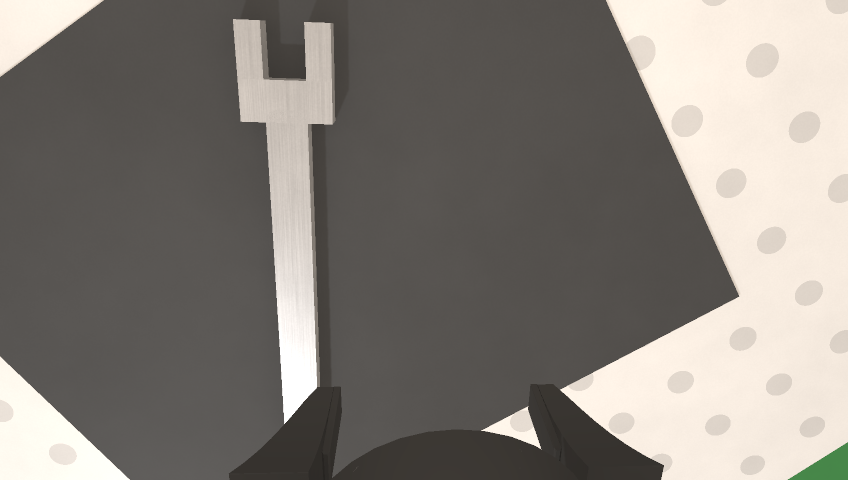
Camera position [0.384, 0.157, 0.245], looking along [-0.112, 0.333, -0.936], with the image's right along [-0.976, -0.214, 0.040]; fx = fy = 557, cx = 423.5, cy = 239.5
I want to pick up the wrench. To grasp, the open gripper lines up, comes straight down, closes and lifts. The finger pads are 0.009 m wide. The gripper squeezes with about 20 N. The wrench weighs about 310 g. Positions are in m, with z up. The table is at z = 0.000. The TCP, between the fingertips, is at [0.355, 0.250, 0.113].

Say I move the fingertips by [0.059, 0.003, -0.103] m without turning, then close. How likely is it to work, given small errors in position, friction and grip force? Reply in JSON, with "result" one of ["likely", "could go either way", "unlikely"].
{"result": "could go either way"}
